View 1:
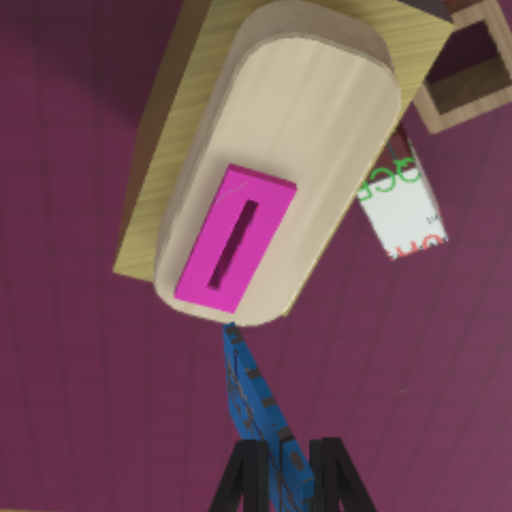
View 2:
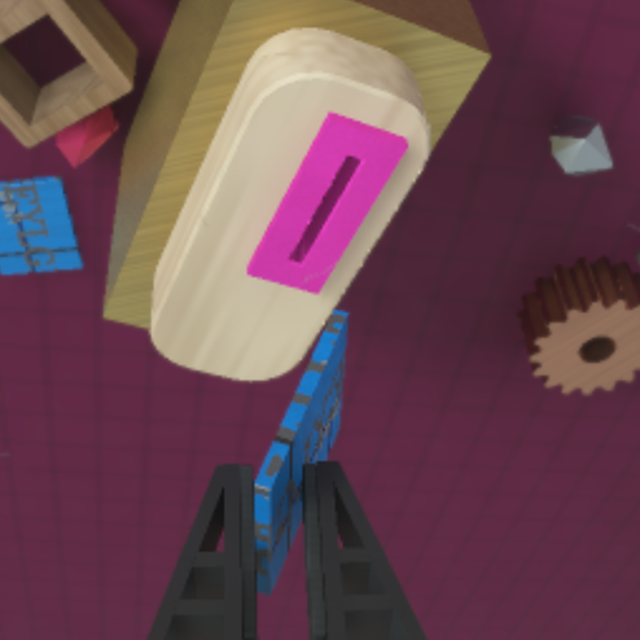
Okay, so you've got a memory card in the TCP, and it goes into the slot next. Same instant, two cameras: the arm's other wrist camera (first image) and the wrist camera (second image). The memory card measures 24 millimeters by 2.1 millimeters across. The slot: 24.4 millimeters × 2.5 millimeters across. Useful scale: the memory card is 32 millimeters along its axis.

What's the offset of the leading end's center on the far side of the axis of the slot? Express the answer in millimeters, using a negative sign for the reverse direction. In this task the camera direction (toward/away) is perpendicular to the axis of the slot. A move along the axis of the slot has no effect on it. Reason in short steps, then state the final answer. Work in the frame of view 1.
View 1: leading end at [231, 369], slot at [231, 247]
View 2: leading end at [337, 371], slot at [324, 213]
Let g be the gap along the axis, d the offset away from view 1's camera, and s the offset to the right in view 1
s ≈ 0.2 mm
In view 1 it looks 20.9 mm out along the axis: 0.65 g + 0.76 d = 20.9
In view 2 it looks 22.8 mm out along the axis: 0.64 g - 0.76 d - 0.13 s = 22.8
Solving: g = 33.9 mm, d = -1.5 mm
Answer: -1.5
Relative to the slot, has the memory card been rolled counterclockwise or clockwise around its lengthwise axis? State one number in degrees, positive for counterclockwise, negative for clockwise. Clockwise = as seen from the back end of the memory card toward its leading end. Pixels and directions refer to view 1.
23
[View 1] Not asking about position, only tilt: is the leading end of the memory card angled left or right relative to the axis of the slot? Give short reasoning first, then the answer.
Leading end at [231, 369]
20 mm back along its center line: [276, 459]
If it were straight, that would be at [230, 464]
The difference has a component of 45.8 px right
At about 6.32 px/mm, that's 45.8 / 6.32 = 7.2 mm
Its back end leans asin(7.2 / 20) = 21° that way, so its leading end points left
Answer: left
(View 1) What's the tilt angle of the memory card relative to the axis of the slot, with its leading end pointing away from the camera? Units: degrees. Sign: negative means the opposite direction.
-1
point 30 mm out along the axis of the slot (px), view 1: [230, 357]
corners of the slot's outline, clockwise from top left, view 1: [247, 200], [259, 203], [217, 289], [206, 286]
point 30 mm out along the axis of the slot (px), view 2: [337, 344]
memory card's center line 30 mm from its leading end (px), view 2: [267, 532]
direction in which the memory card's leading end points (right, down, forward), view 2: [0.35, -0.71, 0.61]
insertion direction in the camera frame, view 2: [-0.02, -0.78, 0.62]
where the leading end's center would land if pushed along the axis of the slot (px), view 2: [321, 220]
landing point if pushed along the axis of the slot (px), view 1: [232, 241]
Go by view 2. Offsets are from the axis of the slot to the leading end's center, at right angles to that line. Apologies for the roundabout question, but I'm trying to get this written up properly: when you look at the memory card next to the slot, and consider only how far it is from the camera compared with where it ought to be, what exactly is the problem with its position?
It's too far from the camera
